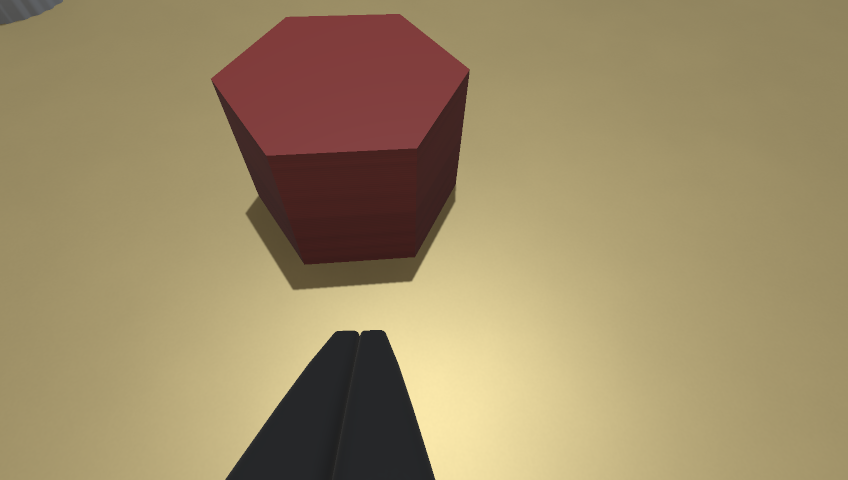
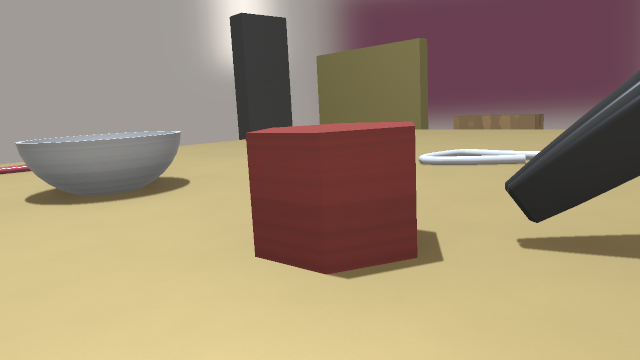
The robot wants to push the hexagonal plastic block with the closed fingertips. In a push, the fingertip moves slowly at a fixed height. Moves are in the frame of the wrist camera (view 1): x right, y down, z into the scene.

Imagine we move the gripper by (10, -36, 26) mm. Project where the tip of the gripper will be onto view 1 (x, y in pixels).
(410, 201)

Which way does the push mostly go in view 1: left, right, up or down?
up

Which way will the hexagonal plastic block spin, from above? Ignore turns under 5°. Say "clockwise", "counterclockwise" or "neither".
counterclockwise

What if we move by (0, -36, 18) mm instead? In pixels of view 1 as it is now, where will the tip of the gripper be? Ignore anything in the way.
(370, 201)

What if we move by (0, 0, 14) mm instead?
(369, 343)

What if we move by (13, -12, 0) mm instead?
(421, 303)

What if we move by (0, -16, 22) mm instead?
(373, 276)
